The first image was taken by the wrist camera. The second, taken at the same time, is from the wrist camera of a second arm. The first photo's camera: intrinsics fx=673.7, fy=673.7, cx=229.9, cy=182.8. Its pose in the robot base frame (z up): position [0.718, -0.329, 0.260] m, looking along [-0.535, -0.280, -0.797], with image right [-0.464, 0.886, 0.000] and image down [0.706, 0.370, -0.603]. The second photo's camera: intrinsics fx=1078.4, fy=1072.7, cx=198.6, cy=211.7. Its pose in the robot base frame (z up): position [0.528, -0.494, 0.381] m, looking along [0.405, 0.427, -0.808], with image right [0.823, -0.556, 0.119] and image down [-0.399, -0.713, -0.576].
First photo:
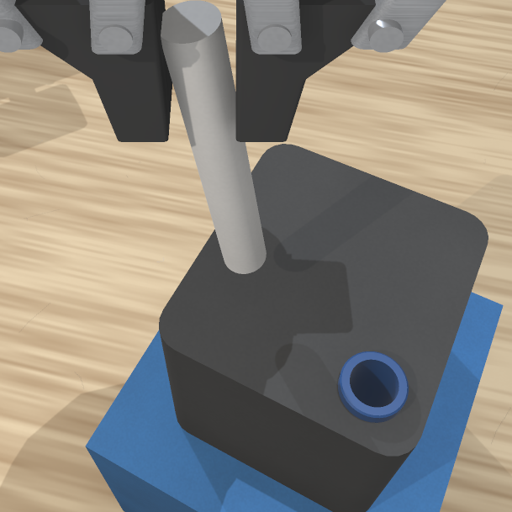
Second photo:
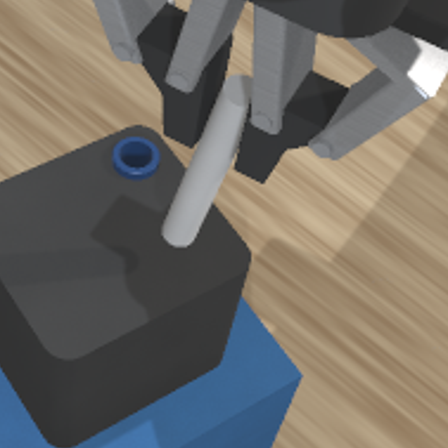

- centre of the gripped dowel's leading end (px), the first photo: (244, 255)
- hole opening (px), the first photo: (374, 382)
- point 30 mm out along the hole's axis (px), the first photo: (402, 323)
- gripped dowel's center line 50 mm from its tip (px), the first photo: (208, 104)
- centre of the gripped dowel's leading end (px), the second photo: (178, 231)
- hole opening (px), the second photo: (136, 154)
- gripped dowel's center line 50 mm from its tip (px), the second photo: (223, 133)
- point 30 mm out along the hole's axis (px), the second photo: (143, 91)
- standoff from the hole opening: 11.2 mm
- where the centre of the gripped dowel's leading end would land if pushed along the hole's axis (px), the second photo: (174, 253)
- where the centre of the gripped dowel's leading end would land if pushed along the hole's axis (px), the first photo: (244, 278)
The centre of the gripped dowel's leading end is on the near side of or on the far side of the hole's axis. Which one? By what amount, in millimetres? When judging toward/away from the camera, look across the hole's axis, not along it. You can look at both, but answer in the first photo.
far side, 17.9 mm
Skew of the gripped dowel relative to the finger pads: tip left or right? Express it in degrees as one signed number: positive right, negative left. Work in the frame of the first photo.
8
